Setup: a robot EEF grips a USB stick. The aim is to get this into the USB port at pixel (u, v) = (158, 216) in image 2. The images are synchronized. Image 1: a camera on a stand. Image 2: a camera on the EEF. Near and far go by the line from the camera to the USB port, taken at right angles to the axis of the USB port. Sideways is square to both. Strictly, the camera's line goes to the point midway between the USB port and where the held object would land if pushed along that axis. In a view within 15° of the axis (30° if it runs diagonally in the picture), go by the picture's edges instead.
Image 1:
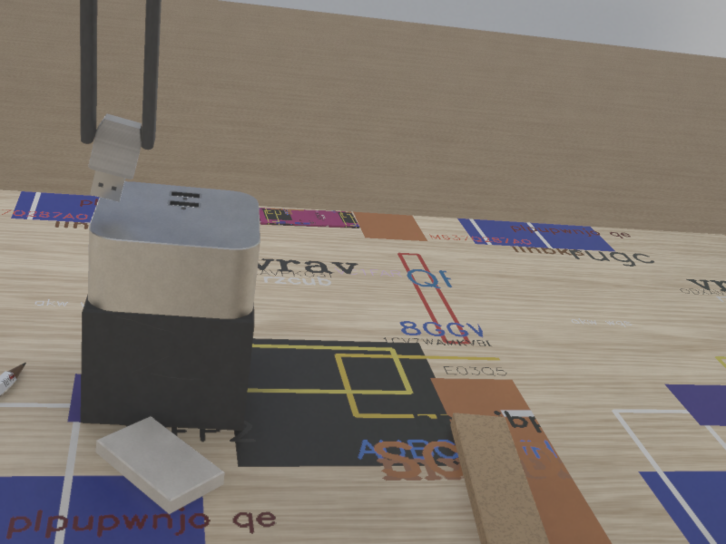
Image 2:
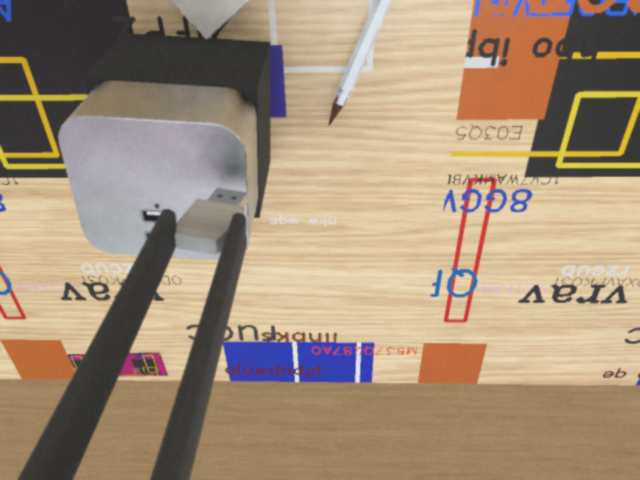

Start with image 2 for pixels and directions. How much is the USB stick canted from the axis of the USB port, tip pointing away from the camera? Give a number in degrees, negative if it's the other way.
1
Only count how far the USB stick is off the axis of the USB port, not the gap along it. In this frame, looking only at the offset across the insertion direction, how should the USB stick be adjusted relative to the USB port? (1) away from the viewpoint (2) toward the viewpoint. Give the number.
1
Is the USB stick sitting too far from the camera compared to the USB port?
No
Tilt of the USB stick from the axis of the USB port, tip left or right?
Right
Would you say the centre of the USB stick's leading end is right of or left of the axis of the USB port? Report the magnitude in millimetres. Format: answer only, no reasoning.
Right, 23.1 mm
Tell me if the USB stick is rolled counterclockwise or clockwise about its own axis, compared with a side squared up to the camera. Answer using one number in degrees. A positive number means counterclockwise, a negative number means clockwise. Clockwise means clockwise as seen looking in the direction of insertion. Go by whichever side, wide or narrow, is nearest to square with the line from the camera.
33
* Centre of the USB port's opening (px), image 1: x=184, y=204
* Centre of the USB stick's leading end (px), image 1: x=105, y=196
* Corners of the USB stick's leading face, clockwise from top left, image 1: x=91, y=189, x=120, y=197, x=119, y=202, x=89, y=194
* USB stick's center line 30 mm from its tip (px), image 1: x=120, y=130
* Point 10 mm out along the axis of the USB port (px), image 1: x=185, y=182
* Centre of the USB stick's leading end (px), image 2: x=232, y=195
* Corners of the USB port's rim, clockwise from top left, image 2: x=142, y=210, x=173, y=212, x=175, y=222, x=144, y=220
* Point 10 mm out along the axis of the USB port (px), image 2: x=152, y=231
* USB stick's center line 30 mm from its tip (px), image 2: x=200, y=237
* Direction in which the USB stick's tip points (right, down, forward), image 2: [0.21, -0.52, 0.83]
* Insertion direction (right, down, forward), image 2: [0.03, -0.62, 0.79]
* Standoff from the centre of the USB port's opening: 7.7 mm
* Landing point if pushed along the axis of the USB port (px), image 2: x=235, y=184
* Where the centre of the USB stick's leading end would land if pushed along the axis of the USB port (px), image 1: x=104, y=213
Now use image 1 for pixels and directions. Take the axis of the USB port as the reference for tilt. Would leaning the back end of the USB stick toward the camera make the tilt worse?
Yes
